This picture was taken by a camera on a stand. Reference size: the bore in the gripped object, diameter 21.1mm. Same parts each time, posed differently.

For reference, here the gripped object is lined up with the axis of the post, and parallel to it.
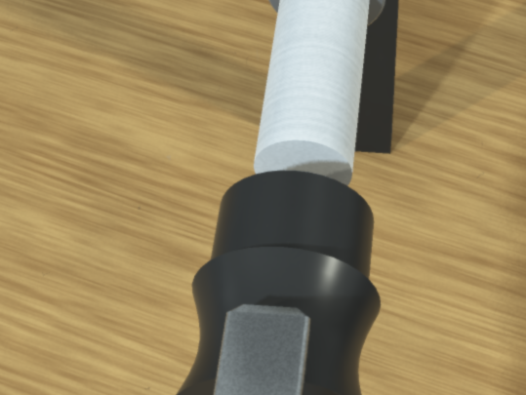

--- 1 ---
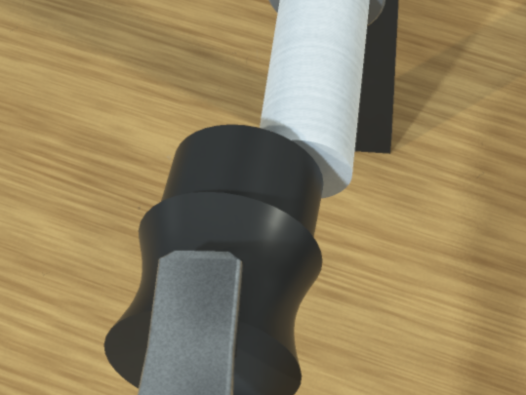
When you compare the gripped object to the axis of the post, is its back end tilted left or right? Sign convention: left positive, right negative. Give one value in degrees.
3
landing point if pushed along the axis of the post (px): (250,166)

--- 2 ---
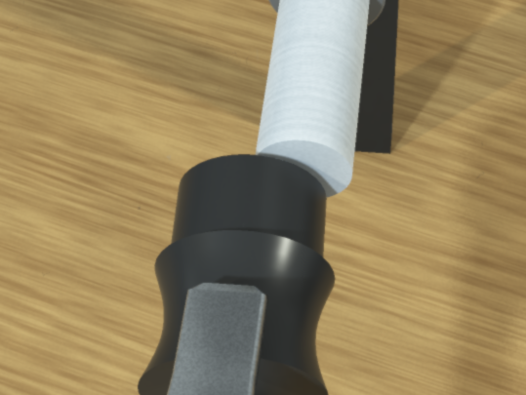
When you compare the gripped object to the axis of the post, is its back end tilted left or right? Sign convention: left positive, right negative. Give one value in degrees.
-3
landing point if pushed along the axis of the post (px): (254,188)

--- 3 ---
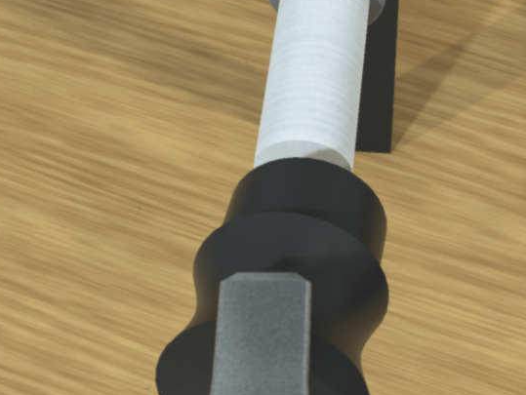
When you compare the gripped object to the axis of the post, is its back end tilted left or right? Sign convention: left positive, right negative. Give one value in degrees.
5
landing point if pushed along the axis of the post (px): (316,154)
